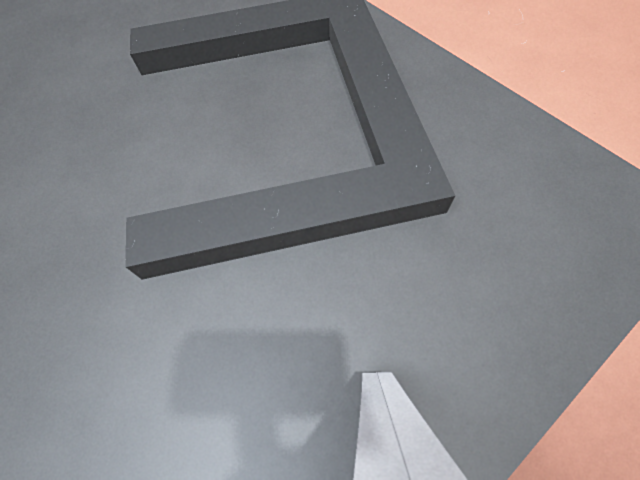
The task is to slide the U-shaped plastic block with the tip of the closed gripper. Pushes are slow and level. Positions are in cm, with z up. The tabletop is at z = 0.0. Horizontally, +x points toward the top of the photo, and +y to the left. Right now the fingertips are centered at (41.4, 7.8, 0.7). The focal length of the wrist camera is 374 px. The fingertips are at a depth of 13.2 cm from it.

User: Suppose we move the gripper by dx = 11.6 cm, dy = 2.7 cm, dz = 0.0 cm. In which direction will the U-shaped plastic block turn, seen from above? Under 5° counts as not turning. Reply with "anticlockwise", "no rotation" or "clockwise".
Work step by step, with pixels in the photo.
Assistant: The push goes from (377, 395) to (306, 143).
In the photo, it goes mostly up.
The center of mass is at (298, 103).
The push's line passes through the center of mass.
Pushing up, through the center of mass, slides it with almost no turn.
Answer: no rotation

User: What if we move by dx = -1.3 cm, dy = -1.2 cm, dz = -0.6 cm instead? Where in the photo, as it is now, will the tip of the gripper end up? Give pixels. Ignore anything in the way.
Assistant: (412, 437)

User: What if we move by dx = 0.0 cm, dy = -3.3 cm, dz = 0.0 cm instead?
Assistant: (472, 395)
